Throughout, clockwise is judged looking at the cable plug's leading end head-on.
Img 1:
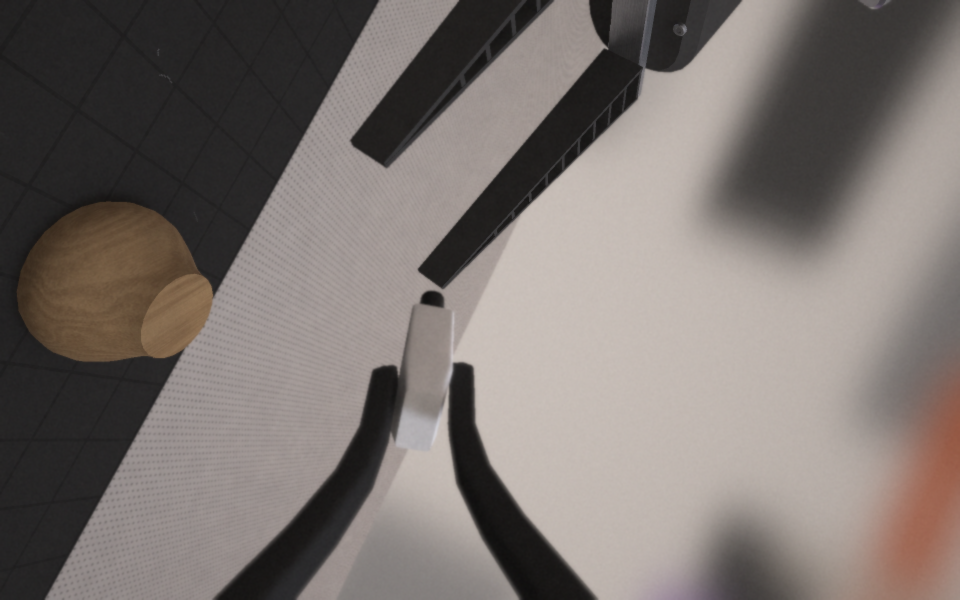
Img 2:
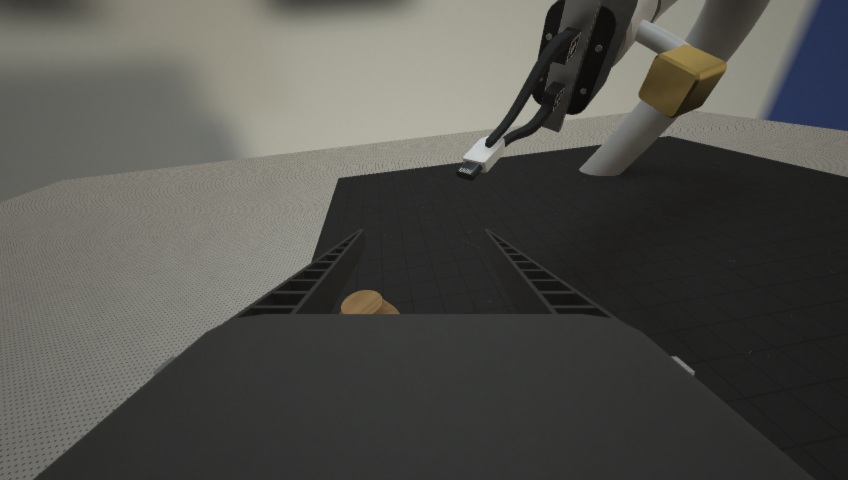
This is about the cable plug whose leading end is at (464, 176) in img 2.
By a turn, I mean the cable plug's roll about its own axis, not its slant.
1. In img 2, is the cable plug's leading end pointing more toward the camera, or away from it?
toward
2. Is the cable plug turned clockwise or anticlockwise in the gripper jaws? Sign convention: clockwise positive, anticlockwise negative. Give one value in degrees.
-15
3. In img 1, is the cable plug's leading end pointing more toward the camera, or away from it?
away
